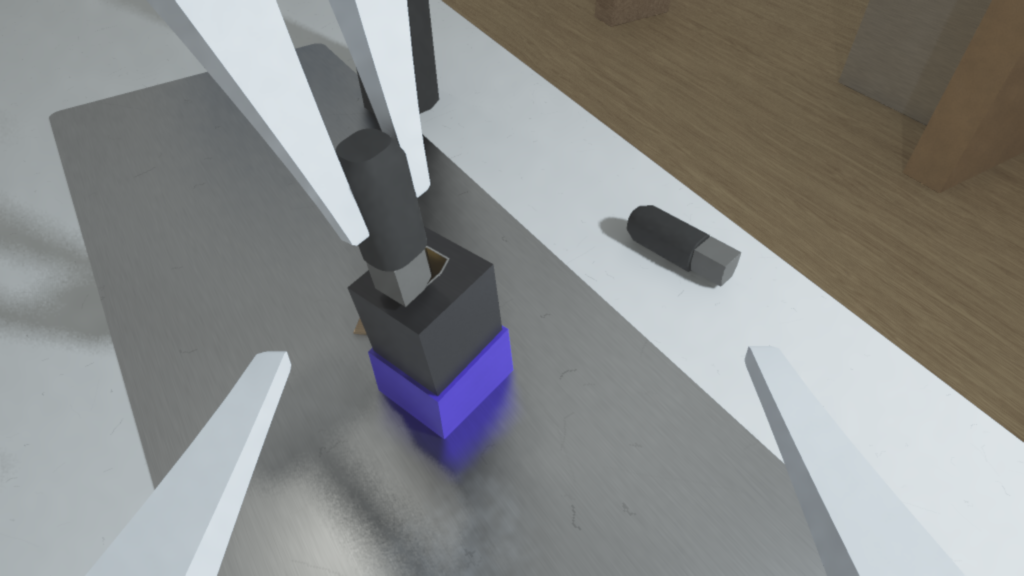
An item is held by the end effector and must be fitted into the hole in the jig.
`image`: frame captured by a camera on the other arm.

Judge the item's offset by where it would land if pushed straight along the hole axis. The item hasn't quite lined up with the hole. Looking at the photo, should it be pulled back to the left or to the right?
It should be pulled back to the right.

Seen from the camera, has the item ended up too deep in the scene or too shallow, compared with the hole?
Too shallow
